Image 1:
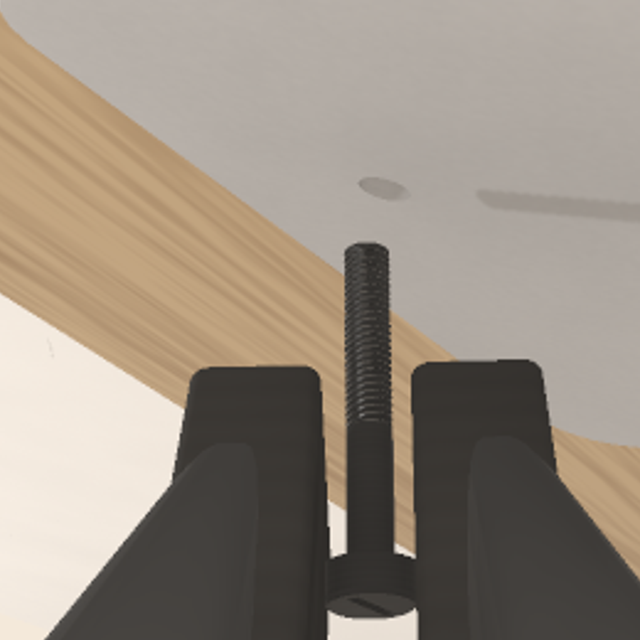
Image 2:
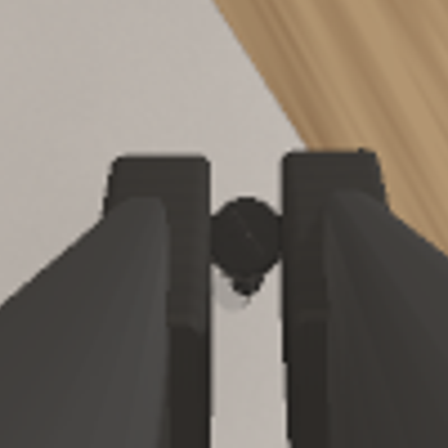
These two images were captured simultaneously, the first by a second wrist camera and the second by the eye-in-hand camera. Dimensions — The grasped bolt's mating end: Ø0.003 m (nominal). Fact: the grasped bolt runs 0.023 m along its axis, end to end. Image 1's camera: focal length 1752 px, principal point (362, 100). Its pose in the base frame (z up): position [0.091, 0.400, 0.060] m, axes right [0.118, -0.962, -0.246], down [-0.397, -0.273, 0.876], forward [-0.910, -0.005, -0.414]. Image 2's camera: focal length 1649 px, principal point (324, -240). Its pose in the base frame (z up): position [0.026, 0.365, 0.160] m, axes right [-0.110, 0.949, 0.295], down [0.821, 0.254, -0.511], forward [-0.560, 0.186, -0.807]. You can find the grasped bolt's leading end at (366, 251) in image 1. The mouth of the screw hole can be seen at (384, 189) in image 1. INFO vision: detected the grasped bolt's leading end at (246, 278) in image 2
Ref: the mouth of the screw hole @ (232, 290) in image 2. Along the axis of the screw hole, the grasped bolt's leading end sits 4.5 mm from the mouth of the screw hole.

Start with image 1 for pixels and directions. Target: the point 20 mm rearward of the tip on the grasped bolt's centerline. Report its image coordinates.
(370, 555)
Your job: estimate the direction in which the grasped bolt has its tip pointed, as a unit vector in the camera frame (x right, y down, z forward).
[-0.01, -0.84, 0.54]
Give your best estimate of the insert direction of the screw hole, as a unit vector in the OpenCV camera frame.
[0.25, -0.88, 0.41]
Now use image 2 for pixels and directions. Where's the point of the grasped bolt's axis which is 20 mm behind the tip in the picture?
(246, 242)
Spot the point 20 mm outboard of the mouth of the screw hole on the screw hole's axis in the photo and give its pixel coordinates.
(296, 226)
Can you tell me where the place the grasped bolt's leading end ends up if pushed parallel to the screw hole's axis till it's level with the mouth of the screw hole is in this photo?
(233, 291)
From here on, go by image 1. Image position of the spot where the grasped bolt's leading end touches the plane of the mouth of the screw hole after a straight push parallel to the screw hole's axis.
(383, 188)
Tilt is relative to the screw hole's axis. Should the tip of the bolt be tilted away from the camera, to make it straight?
No
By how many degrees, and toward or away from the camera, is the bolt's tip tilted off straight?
9 degrees, away from the camera.
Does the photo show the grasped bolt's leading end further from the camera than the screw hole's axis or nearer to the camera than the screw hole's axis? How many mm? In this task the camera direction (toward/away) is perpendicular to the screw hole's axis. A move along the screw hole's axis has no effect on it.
0 mm
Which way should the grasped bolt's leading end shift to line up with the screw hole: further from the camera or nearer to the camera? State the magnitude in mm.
0 mm
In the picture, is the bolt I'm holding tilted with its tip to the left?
Yes
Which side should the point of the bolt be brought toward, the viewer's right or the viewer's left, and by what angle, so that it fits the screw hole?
The viewer's right, 14°
